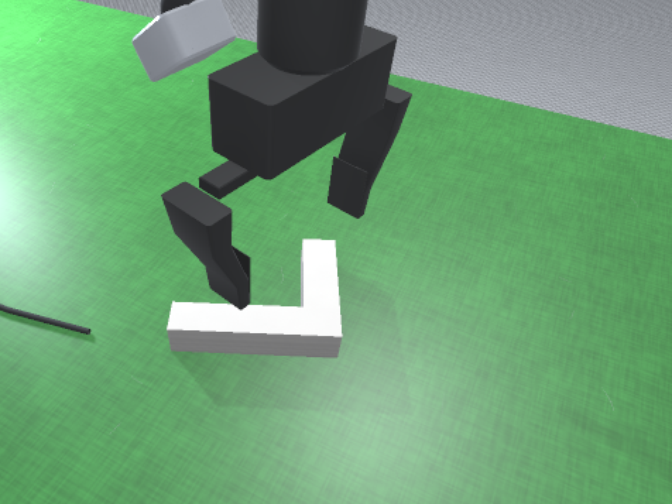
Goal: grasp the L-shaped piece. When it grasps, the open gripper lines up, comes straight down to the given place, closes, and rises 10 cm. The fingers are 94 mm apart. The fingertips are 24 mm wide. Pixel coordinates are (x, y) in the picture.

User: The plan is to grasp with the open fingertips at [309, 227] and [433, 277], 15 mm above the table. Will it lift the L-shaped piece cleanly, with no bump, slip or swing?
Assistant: No.
